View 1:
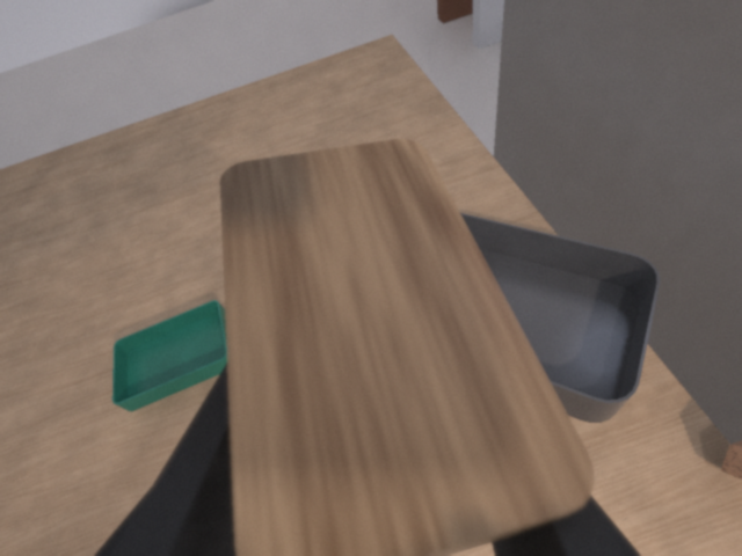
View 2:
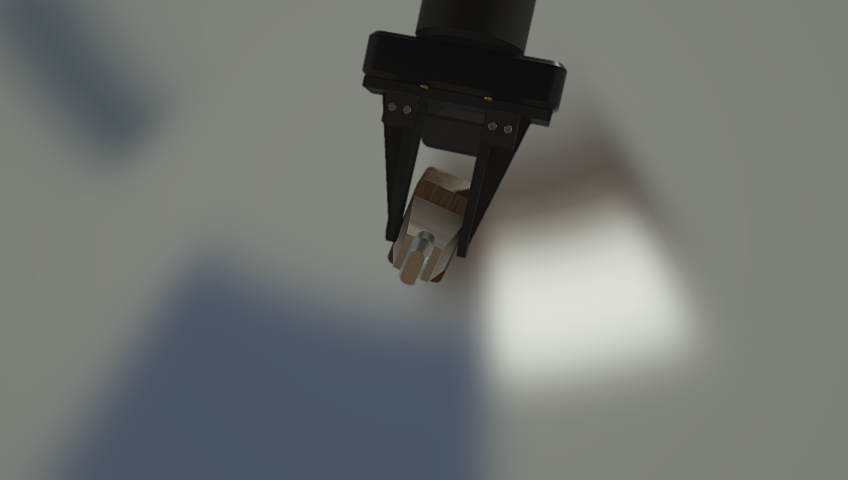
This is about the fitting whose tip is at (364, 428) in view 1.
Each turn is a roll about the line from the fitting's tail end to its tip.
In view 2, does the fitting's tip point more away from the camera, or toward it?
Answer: Toward
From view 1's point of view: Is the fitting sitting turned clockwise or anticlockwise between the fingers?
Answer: Anticlockwise
